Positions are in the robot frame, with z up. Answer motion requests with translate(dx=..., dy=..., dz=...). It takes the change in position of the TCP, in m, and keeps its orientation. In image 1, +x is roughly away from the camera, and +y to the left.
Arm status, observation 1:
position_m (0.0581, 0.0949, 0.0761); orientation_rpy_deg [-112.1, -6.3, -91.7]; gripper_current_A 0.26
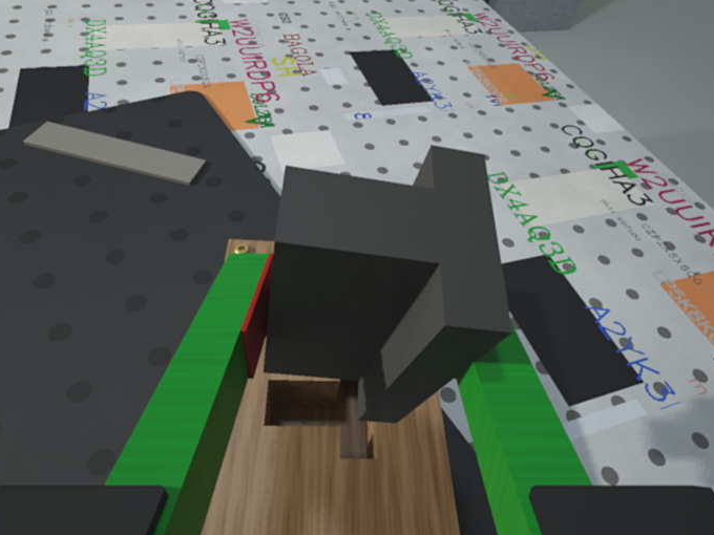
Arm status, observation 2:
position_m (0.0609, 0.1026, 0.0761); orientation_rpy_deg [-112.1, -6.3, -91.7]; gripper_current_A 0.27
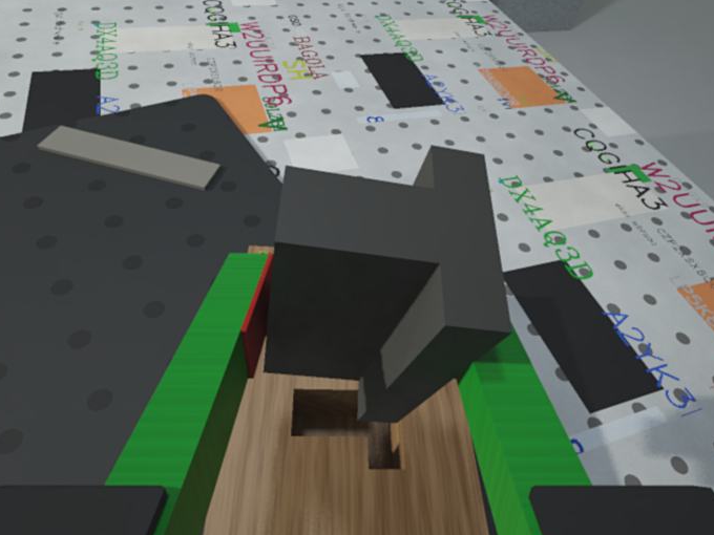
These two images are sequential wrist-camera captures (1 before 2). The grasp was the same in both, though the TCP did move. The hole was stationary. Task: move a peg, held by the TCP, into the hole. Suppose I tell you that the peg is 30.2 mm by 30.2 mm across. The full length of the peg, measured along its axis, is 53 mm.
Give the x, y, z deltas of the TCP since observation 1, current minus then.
(0.0028, 0.0077, 0.0000)
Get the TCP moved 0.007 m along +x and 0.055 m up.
translate(dx=0.0070, dy=0.0000, dz=0.0550)
